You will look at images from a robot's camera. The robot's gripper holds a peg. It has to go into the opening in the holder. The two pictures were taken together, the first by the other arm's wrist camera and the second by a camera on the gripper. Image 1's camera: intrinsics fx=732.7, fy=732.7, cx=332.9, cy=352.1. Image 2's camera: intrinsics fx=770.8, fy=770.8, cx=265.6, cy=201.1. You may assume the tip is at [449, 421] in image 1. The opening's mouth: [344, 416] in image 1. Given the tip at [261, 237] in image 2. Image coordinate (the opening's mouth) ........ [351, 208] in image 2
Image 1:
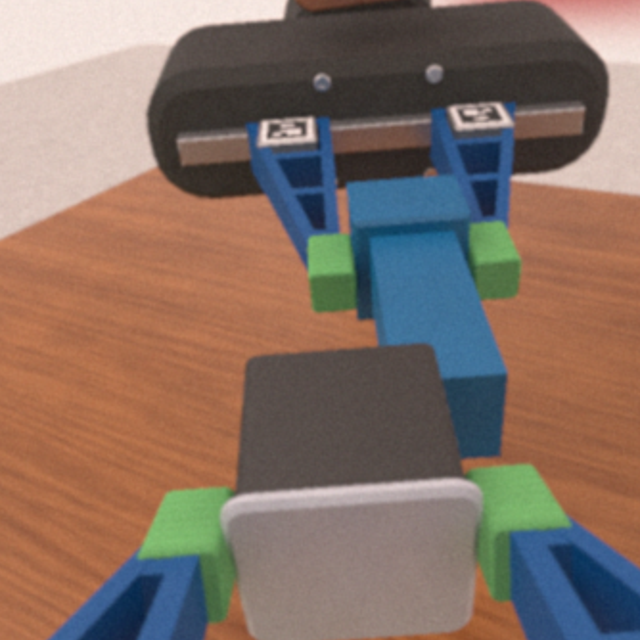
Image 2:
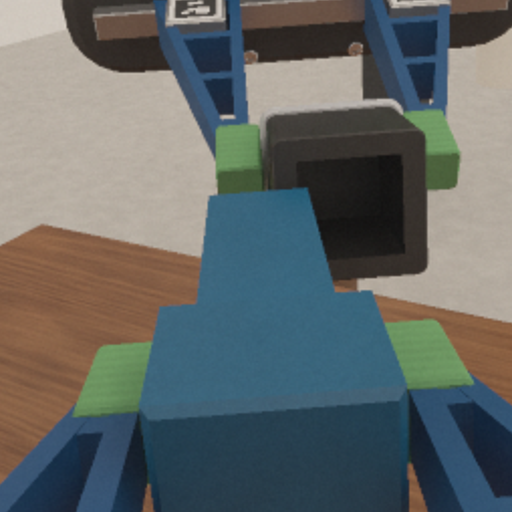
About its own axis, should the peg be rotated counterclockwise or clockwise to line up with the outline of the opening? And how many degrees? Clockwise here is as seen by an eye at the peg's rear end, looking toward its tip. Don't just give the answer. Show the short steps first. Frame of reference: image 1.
Across its tip, its midline runs from [394, 425] to [504, 416]
Matched to the opening, that would run from [394, 425] to [504, 416]
So it's rolled about 0°
=> 0°
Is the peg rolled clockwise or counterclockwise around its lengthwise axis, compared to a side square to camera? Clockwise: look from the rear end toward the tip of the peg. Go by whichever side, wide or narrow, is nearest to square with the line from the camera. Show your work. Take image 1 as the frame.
Across its tip, its midline runs from [394, 425] to [504, 416]
Square to the camera, that would run from [396, 433] to [503, 408]
So it's rolled about 12° counterclockwise
=> Counterclockwise
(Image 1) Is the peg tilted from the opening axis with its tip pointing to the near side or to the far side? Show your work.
Tip at [449, 421]
50 mm back along its center line: [413, 276]
If it were straight, that would be at [412, 264]
The difference has a component of 11.4 px to the far side
At about 3.71 px/mm, that's 11.4 / 3.71 = 3.1 mm
Its rear end leans asin(3.1 / 50) = 4° that way, so its tip points to the near side
=> Near side
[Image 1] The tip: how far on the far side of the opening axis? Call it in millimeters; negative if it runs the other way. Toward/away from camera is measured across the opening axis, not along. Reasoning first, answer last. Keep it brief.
Image 1: tip at [449, 421], opening at [344, 416]
Image 2: tip at [261, 237], opening at [351, 208]
Let g be the gap along the axis, d the offset away from image 1's camera, and s the offset to the right in image 1
s ≈ 17.4 mm
In image 1 it looks -2.1 mm out along the axis: 0.7 g - 0.71 d + 0.07 s = -2.1
In image 2 it looks -2.7 mm out along the axis: 0.31 g + 0.84 d - 0.45 s = -2.7
Solving: g = 1.1 mm, d = 5.7 mm
=> +5.7
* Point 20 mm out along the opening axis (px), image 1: [338, 342]
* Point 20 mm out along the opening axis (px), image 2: [367, 241]
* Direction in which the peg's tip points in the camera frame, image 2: [-0.03, -0.33, 0.94]
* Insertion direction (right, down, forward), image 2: [-0.03, -0.27, 0.96]
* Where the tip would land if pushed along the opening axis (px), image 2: [261, 235]
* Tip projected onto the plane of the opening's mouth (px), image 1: [450, 425]
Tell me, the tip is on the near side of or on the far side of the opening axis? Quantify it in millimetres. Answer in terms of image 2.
0.4 mm to the far side
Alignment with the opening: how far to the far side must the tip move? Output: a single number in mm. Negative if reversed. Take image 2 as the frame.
-0.4
